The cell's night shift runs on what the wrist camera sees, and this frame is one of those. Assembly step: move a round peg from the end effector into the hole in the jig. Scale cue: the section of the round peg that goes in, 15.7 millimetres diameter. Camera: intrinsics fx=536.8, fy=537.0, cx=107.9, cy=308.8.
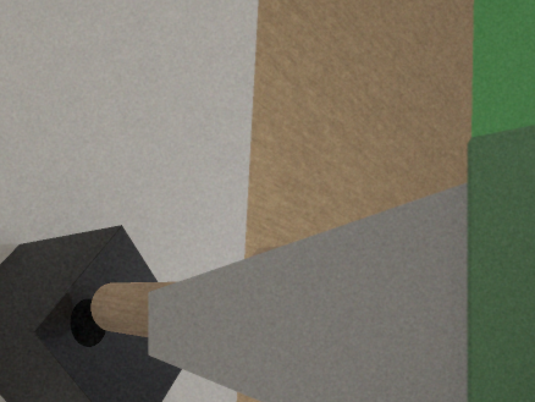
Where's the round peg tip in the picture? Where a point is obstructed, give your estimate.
(110, 306)
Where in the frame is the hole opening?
(89, 322)
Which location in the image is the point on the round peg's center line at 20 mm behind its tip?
(141, 309)
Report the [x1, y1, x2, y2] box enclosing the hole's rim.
[70, 298, 107, 346]
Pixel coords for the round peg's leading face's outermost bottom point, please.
(109, 324)
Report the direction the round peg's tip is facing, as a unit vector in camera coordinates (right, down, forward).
[-0.45, -0.04, 0.89]
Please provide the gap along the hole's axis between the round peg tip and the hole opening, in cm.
0.57 cm
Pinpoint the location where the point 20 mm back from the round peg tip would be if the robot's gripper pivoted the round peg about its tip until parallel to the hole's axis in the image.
(155, 305)
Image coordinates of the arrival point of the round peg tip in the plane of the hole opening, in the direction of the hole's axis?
(98, 307)
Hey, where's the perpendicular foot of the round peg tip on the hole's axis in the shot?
(100, 322)
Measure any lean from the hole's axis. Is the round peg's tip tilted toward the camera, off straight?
No.
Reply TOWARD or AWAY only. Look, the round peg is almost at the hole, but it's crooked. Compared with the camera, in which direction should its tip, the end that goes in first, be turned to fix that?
TOWARD
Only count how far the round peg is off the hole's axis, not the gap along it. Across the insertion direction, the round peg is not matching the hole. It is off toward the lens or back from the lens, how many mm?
Back from the lens, 4.2 mm.
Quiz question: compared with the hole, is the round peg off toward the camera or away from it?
Away from it
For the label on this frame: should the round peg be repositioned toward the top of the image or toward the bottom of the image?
Bottom
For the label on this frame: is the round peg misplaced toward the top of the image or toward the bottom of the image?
Top
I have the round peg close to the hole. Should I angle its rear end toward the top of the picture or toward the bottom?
Top
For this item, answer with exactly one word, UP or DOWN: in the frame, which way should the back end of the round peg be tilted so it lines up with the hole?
UP
